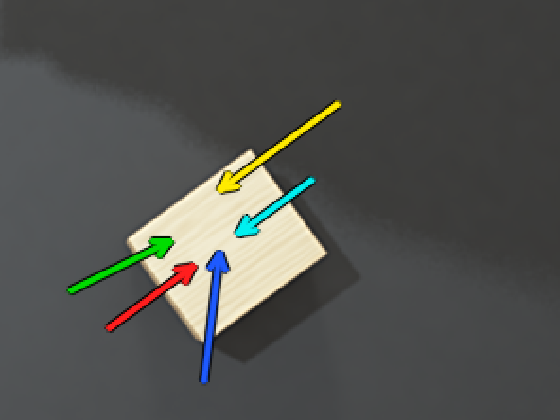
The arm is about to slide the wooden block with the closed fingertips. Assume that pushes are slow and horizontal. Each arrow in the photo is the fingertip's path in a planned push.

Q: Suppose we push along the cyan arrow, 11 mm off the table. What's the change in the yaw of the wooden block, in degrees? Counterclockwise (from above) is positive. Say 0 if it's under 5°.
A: 0
